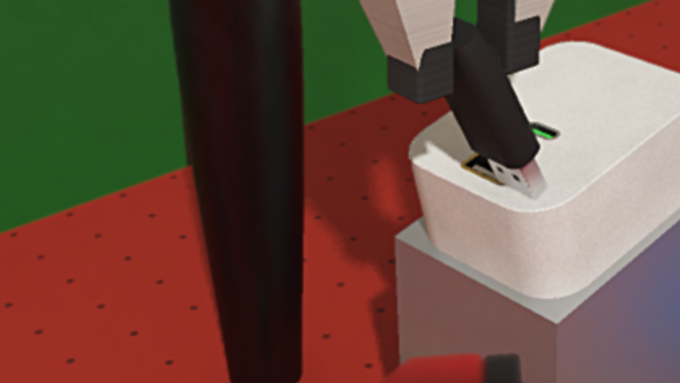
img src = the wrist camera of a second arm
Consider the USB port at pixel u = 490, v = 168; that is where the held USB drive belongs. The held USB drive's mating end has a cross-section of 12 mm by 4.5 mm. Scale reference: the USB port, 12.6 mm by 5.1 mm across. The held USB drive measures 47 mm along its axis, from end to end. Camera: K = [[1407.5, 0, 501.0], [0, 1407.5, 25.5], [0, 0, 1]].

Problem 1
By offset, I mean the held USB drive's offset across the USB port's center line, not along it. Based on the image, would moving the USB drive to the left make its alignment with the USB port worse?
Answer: No

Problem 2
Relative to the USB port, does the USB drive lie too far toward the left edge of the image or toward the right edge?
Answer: It lies too far toward the right edge.

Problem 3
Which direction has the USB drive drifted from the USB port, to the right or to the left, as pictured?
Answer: It has drifted to the right.

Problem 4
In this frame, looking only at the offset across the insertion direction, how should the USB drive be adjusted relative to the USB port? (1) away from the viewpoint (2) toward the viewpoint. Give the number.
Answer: 1

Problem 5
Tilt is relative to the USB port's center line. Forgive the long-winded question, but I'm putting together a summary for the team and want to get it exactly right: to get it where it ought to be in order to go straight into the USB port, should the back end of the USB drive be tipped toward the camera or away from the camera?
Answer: Away

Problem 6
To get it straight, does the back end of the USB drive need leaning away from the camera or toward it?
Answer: Away from the camera

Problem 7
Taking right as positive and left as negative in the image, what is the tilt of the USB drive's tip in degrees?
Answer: 11°

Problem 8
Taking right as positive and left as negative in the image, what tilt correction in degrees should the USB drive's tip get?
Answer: -11°
